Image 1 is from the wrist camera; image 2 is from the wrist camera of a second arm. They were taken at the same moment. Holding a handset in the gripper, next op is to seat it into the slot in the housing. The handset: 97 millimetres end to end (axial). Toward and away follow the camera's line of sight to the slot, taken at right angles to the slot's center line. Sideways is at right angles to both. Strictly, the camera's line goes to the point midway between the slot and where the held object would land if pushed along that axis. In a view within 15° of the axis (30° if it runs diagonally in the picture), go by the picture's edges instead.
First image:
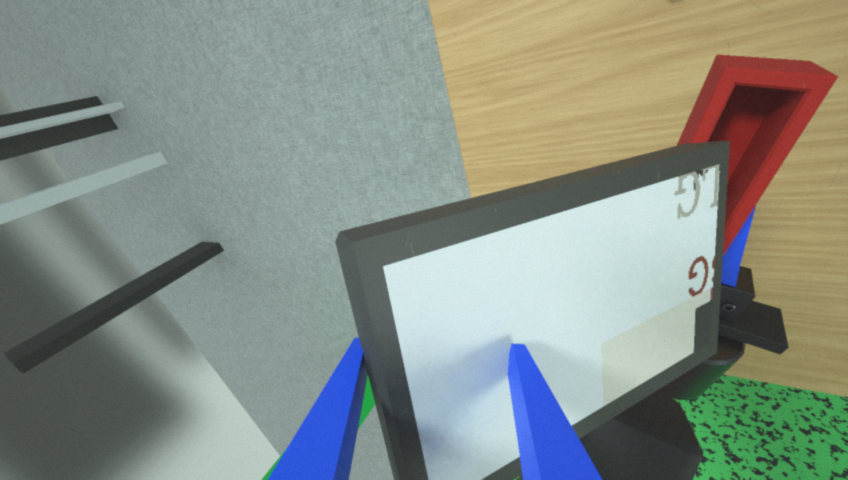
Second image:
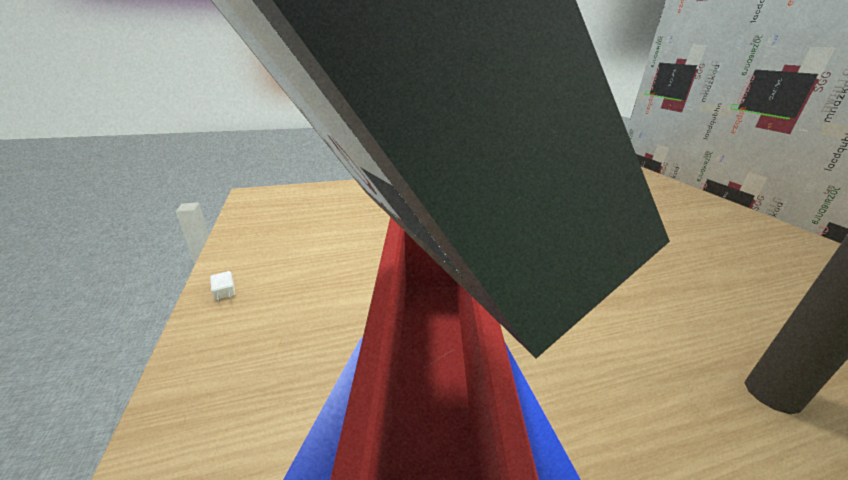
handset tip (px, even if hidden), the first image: x=704, y=250
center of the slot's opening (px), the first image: x=710, y=198
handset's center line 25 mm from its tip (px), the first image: x=644, y=277
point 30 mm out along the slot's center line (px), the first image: x=719, y=250
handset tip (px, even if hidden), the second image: x=435, y=211
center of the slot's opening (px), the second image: x=432, y=300
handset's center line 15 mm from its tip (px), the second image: x=365, y=113
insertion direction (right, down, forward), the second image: [0.00, 0.87, 0.49]
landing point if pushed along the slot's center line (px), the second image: x=433, y=326
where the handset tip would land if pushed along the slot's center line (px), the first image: x=700, y=216
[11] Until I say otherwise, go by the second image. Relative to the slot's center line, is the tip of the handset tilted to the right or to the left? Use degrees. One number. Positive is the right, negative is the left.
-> 34
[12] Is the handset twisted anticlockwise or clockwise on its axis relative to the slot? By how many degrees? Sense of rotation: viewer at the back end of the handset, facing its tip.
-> 23° anticlockwise
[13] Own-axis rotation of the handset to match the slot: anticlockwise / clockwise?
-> clockwise
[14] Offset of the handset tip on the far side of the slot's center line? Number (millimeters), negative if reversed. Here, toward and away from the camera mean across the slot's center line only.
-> -6
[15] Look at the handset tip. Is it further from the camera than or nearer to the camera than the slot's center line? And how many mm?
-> 6 mm nearer
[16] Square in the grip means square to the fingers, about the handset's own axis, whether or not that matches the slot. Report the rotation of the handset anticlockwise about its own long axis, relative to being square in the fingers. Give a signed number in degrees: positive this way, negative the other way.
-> 23
